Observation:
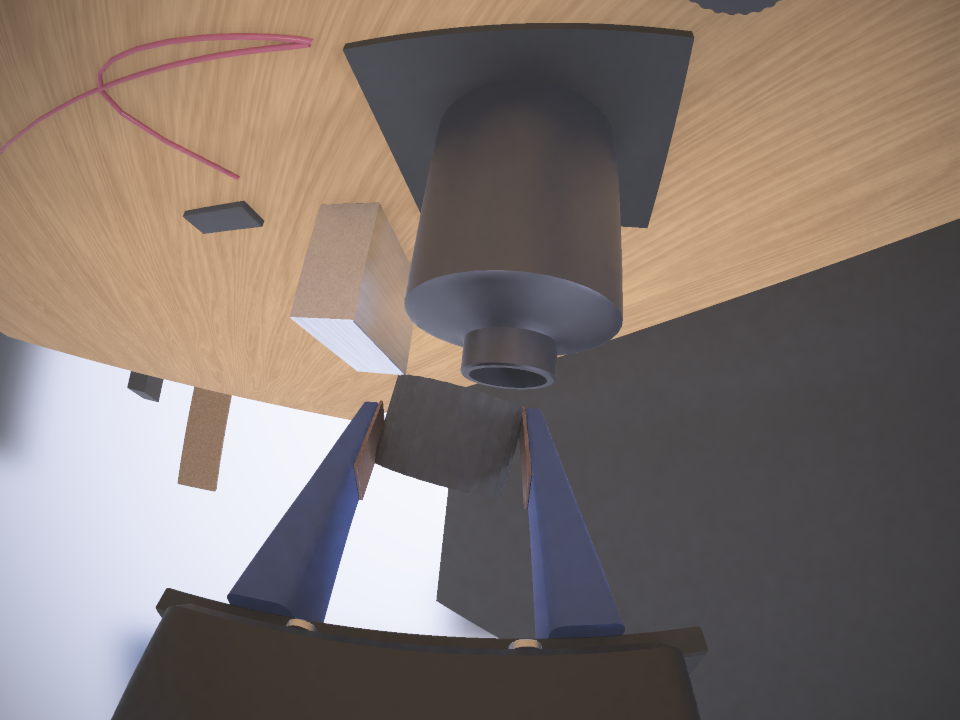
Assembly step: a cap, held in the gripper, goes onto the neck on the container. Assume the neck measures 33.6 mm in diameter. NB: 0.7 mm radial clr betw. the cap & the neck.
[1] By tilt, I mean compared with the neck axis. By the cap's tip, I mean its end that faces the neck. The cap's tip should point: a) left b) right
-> a
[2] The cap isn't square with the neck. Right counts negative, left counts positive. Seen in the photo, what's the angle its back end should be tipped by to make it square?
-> -9°
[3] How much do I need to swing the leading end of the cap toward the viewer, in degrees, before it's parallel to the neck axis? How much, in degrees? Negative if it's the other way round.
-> -4
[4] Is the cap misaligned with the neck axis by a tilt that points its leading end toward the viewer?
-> yes
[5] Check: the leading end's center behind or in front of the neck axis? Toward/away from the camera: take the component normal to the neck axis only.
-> in front
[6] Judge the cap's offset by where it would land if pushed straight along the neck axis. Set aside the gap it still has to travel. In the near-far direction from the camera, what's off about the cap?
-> It's too near the camera.
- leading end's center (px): x=461, y=395
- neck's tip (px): x=507, y=378
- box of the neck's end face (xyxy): [462, 365, 553, 389]
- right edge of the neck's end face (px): x=553, y=382
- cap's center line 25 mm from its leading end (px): x=438, y=476
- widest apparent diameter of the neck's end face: 92 px
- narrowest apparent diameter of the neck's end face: 23 px
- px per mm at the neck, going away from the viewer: 0.7
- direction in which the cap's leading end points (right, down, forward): [0.26, -0.94, 0.20]
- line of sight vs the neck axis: 76°
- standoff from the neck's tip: 1.24 cm
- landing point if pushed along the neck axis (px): x=465, y=355
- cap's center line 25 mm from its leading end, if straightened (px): x=451, y=479
